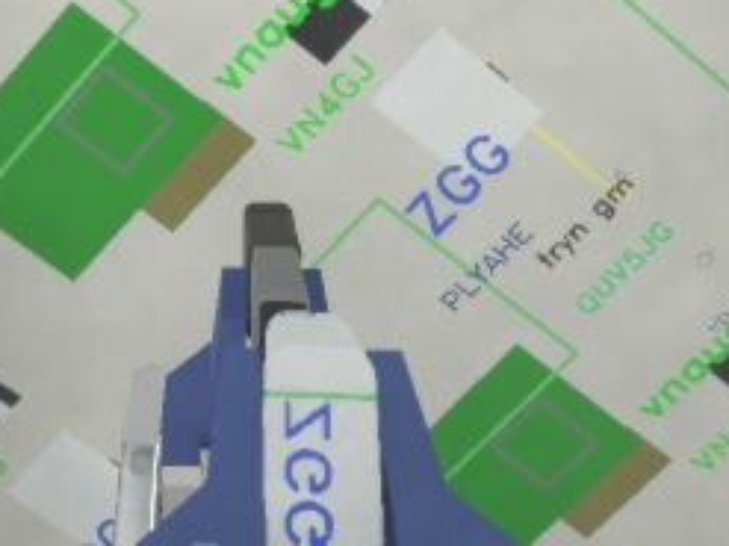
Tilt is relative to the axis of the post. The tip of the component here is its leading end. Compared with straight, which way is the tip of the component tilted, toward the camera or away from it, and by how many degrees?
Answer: Away from the camera, 15.5°
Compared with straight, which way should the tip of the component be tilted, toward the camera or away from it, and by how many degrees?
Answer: Toward the camera, 15.5°
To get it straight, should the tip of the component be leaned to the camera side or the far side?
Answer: Lean it 15.5° to the camera side.
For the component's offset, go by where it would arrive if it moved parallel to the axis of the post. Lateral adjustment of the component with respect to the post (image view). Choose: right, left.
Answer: Left
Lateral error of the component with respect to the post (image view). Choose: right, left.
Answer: Right
